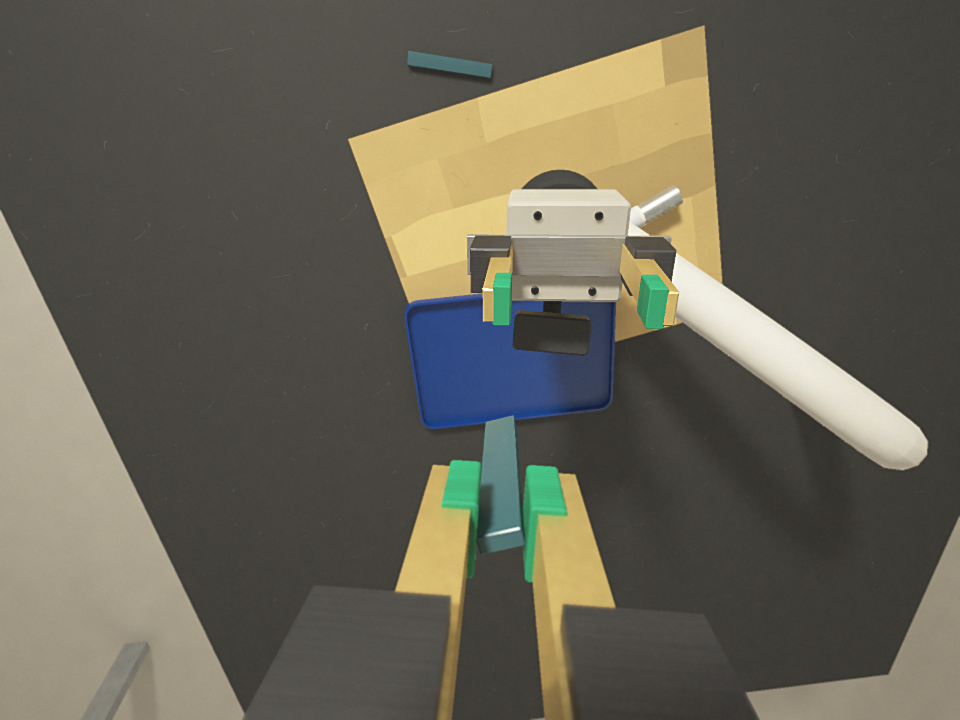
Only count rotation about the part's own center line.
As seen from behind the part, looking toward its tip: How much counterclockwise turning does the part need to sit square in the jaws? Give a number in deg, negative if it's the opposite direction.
-18
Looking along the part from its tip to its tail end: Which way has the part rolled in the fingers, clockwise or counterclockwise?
Clockwise
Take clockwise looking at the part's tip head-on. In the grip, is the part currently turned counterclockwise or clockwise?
Clockwise
